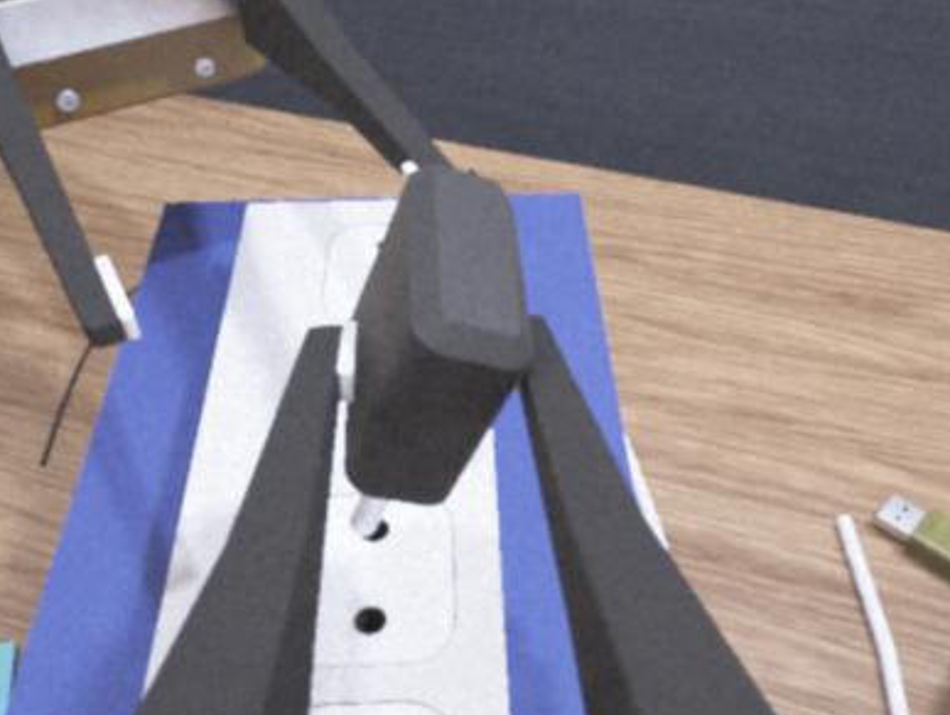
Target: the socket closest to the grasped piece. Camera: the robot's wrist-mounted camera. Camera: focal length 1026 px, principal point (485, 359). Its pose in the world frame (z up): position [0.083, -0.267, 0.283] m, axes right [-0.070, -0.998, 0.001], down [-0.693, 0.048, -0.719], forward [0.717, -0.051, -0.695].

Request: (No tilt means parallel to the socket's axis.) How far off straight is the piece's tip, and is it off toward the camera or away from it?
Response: 5°, away from the camera

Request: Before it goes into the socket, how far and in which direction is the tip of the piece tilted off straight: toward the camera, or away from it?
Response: 5° away from the camera

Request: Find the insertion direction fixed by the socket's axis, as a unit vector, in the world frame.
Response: [0.00, 0.00, -1.00]

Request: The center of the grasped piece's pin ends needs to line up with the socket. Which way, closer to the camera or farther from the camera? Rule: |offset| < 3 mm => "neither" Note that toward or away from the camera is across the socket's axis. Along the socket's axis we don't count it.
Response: neither

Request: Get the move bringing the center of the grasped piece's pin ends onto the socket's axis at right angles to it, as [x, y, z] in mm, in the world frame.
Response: [0.0, 0.3, 0.0]

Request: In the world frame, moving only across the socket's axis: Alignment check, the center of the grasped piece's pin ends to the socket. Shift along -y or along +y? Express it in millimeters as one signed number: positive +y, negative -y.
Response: 0

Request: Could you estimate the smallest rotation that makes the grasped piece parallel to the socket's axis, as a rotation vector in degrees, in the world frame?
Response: [-21, 2, 0]

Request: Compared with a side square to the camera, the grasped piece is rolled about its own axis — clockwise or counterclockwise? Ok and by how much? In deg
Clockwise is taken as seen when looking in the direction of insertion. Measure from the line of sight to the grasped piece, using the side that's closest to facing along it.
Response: 20° counterclockwise

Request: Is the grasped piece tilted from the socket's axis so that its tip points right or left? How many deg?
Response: 21° left

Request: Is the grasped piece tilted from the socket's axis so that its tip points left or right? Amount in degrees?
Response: 21° left
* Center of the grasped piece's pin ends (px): (361, 475)
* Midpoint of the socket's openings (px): (372, 573)
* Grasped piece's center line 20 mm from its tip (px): (401, 394)
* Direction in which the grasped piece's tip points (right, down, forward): [-0.37, 0.66, 0.66]
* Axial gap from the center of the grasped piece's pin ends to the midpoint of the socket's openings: 27 mm
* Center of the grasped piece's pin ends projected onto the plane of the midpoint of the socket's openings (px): (374, 573)
